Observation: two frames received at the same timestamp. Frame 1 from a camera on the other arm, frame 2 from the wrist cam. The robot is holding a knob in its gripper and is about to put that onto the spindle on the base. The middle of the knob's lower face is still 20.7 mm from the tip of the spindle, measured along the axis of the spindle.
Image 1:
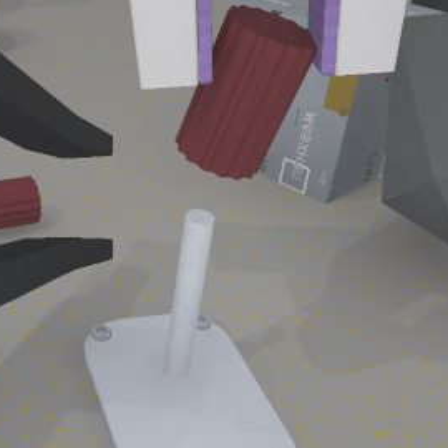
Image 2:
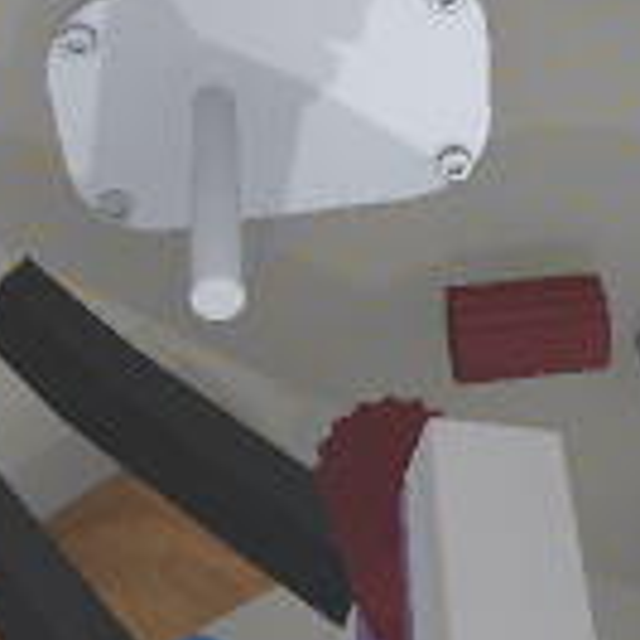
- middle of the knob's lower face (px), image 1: (216, 154)
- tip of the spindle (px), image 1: (200, 216)
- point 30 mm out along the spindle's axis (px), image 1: (223, 66)
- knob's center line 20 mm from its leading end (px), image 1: (268, 39)
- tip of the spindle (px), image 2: (217, 299)
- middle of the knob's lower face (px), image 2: (386, 459)
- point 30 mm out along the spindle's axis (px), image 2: (225, 509)
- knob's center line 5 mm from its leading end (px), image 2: (398, 487)
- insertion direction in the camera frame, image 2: [-0.13, -0.65, 0.75]
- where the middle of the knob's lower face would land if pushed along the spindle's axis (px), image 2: (364, 323)
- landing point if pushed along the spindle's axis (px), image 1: (199, 261)

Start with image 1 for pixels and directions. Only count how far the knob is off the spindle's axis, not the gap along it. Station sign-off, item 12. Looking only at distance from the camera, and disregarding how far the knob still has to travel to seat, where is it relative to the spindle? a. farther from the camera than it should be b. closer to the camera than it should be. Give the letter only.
b

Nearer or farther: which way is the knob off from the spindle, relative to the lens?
Nearer

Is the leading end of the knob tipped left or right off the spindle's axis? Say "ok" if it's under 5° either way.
left
